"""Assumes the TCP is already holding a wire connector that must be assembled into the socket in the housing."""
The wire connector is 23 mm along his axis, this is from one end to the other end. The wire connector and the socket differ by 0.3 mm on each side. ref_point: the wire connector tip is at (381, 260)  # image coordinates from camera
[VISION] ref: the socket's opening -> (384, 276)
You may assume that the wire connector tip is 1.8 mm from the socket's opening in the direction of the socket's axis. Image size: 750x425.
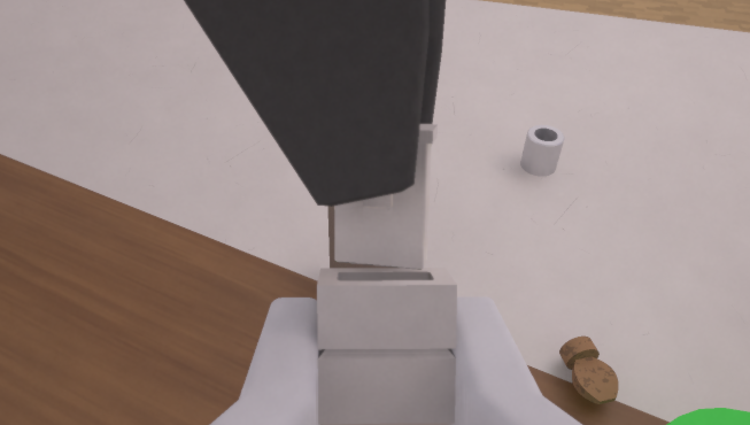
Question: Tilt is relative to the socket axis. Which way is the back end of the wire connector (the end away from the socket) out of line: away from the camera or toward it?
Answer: Toward it
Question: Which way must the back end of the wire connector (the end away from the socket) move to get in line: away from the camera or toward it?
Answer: Away from the camera
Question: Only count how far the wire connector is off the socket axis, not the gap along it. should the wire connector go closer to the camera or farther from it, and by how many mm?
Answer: closer to the camera, 4 mm
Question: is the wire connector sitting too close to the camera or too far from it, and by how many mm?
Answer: too far from the camera, 4 mm
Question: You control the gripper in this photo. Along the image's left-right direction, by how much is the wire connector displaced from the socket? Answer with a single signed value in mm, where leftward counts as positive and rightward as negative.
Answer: +1 mm
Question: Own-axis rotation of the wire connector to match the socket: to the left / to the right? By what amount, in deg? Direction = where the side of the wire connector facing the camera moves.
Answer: 14 degrees right
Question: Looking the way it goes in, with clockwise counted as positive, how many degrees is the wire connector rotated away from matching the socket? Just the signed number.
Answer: +14
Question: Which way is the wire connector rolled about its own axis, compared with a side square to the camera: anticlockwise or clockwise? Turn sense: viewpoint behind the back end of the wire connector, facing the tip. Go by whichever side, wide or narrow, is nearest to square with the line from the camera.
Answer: Clockwise
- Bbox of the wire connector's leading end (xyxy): [334, 251, 427, 270]
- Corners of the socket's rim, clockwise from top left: (337, 272), (429, 271), (434, 280), (337, 280)
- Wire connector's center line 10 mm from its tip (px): (382, 203)
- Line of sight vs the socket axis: 77 degrees
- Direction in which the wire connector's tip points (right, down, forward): [0.00, 0.96, 0.29]
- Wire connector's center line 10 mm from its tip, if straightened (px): (381, 201)
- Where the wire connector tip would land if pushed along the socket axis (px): (381, 270)
